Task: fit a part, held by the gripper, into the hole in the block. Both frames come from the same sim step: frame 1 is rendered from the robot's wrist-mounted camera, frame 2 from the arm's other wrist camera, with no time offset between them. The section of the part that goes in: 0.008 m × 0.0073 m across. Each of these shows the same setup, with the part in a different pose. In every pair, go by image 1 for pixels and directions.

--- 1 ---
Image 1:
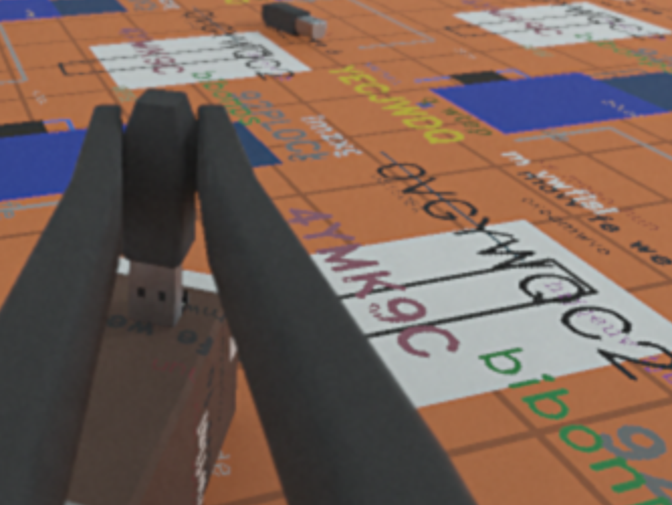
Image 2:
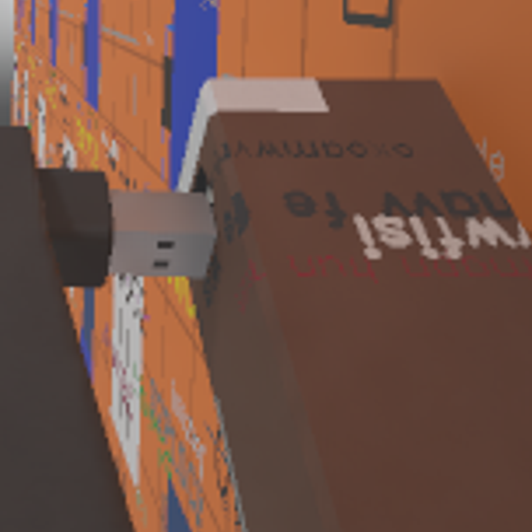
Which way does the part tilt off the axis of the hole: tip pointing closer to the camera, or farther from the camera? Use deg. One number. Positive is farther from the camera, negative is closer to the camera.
-1
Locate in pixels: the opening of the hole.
[165, 298]
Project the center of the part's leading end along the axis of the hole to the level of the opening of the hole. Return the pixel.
[157, 313]

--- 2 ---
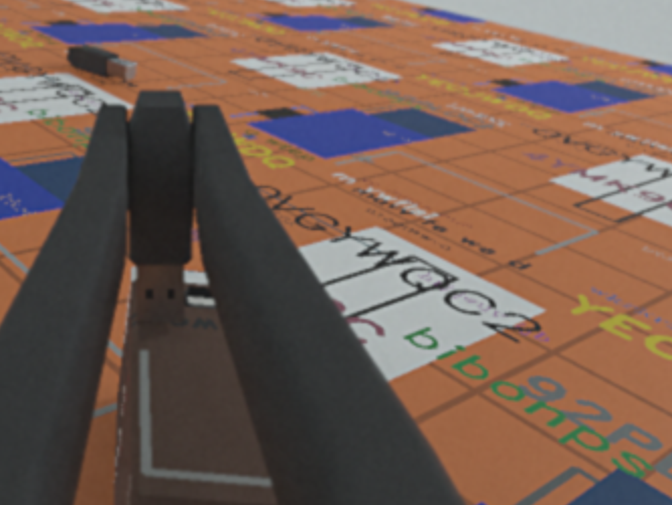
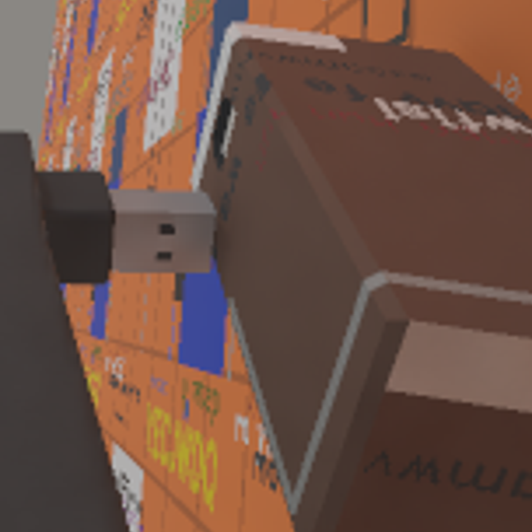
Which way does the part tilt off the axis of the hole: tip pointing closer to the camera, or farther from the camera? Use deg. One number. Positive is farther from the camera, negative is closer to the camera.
6
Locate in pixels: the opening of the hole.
[206, 297]
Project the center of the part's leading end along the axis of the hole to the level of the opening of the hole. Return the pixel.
[158, 317]

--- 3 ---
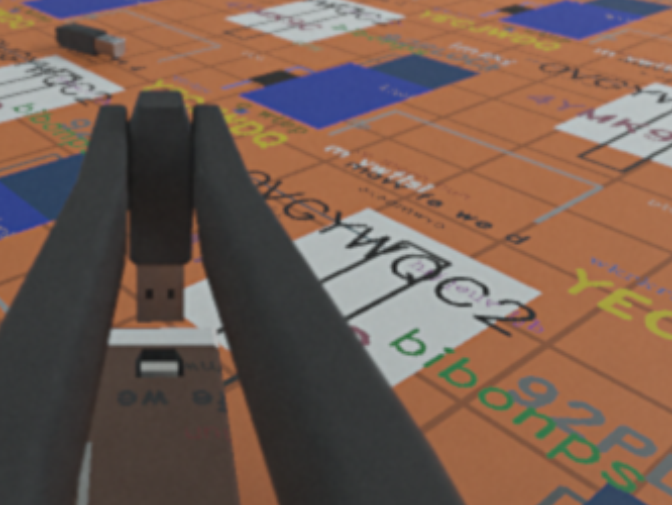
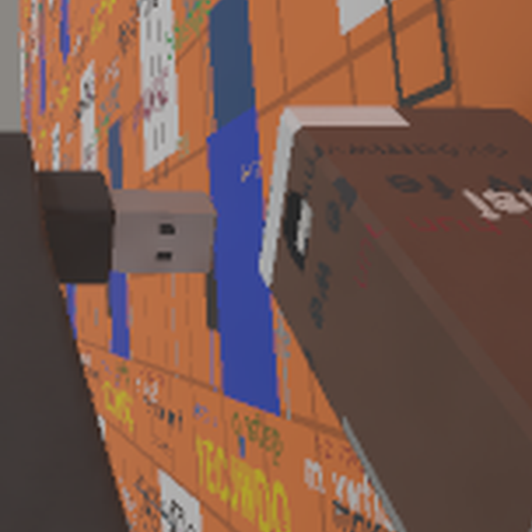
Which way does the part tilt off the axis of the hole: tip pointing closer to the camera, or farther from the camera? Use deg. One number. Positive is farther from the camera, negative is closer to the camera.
0
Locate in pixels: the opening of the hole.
[159, 362]
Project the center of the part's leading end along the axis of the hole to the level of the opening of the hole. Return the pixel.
[159, 362]

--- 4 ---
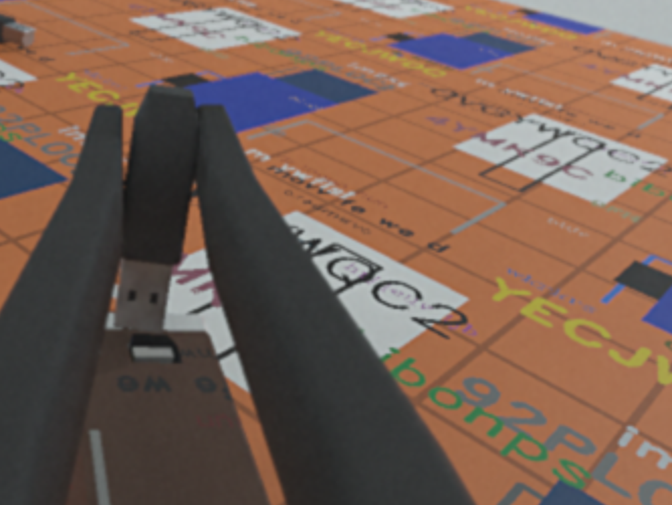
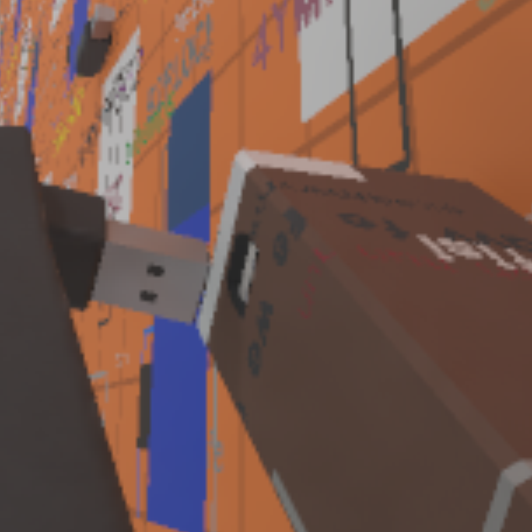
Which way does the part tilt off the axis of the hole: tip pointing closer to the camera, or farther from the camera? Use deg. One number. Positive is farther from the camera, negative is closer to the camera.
-9
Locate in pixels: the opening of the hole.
[153, 348]
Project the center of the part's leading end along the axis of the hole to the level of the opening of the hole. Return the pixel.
[134, 337]

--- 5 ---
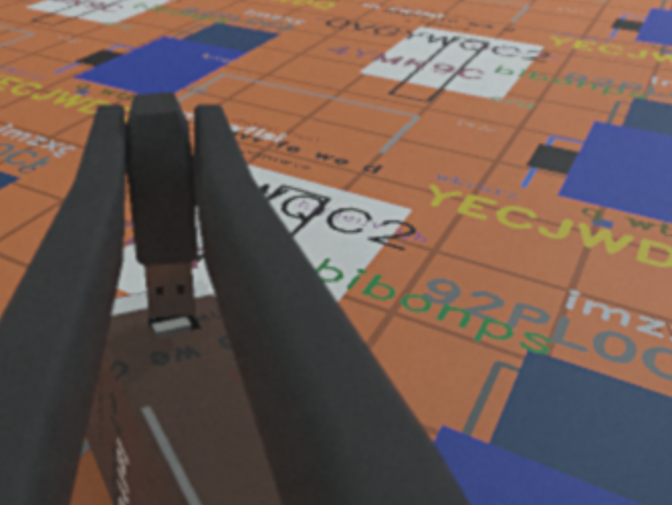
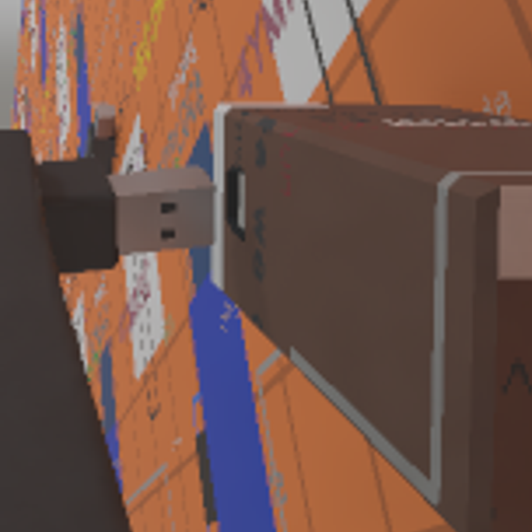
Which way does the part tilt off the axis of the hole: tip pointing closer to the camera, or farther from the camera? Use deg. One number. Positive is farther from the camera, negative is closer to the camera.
5
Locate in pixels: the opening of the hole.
[171, 320]
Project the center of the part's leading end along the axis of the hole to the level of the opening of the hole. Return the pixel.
[171, 320]

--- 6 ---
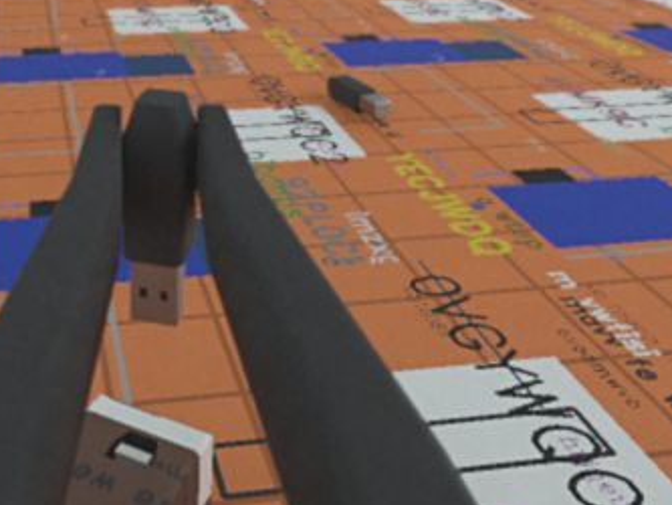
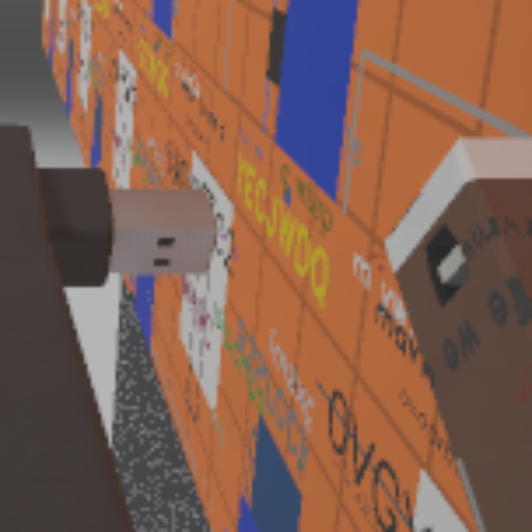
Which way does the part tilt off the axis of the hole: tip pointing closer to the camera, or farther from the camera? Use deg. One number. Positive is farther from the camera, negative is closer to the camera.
-1
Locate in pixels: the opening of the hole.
[133, 449]
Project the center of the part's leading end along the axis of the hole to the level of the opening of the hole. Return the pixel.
[158, 450]
